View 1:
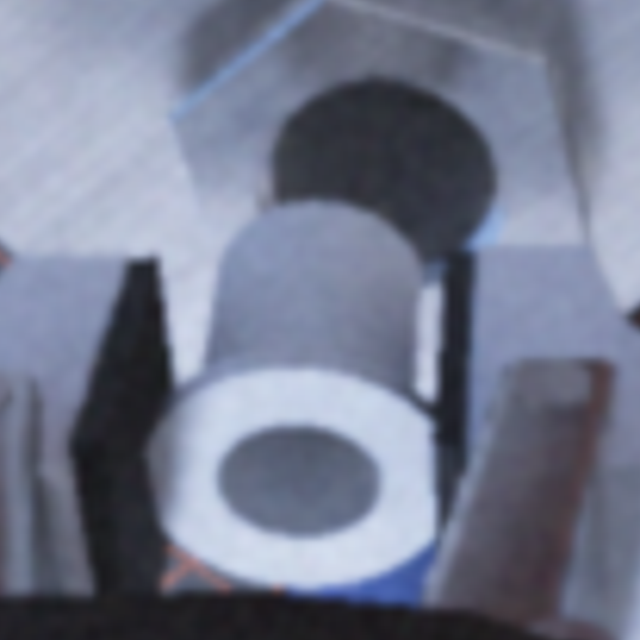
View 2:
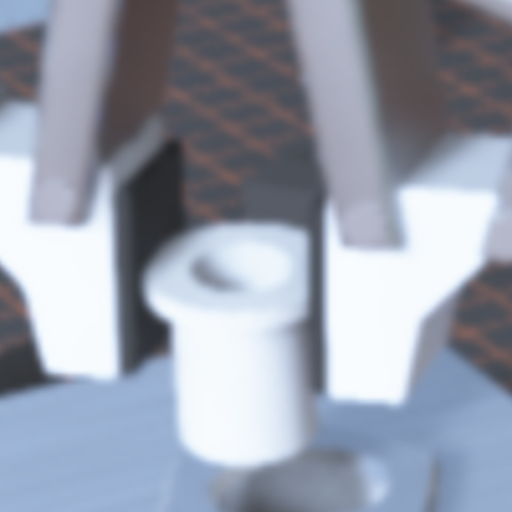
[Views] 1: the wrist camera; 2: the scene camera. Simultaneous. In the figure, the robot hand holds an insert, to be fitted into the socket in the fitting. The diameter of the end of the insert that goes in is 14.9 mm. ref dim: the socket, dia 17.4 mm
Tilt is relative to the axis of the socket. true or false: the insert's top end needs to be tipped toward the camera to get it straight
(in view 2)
false

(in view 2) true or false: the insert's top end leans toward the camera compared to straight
true

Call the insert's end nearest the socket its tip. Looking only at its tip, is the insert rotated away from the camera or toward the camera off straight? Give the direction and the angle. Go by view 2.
Away from the camera, 5°

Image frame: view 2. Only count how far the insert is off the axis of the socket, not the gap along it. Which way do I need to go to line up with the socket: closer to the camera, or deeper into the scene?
Deeper into the scene.

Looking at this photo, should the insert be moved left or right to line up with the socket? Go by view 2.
It should be moved right.

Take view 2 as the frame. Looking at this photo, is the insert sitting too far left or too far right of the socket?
It's sitting too far left.
